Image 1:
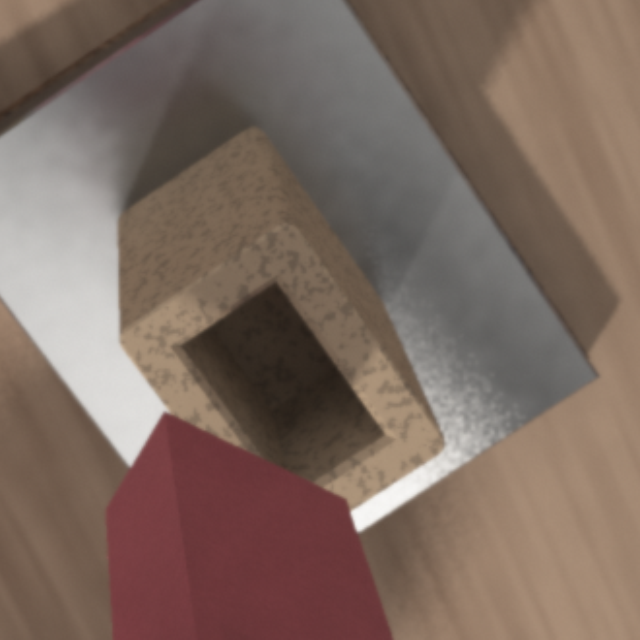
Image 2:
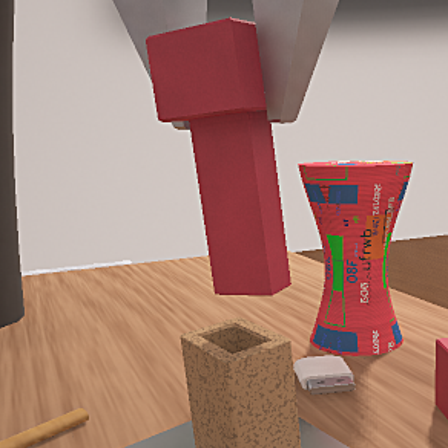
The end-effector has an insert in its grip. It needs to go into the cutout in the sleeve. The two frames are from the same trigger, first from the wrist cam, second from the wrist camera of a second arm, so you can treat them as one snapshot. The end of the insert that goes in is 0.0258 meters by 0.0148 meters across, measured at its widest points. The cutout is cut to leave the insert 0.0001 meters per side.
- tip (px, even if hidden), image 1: [226, 502]
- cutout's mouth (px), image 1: [284, 393]
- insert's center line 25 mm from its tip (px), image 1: [247, 610]
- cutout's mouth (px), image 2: [233, 337]
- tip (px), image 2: [253, 290]
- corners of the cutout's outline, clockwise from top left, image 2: [200, 334], [233, 323], [269, 340], [233, 352]
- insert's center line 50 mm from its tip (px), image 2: [235, 161]
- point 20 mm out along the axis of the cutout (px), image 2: [227, 286]
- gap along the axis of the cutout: 15.4 mm
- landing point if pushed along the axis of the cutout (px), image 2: [257, 327]
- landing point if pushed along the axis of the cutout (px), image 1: [218, 451]
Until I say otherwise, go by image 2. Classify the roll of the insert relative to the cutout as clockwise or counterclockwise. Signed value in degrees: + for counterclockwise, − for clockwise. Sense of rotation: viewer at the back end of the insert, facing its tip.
26
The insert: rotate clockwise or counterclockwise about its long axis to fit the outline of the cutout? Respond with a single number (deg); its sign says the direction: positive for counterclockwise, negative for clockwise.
-26
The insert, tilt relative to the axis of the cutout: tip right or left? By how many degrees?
right, 1°
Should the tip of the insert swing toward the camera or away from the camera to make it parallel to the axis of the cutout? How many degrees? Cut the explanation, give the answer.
away, 2°
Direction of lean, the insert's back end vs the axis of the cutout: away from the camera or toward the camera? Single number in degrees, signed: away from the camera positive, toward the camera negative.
2
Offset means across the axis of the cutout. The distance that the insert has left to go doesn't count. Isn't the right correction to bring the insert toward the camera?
Yes
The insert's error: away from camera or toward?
Away from the camera.
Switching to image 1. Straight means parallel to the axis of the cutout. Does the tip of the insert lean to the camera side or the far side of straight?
It leans to the camera side, by 3°.
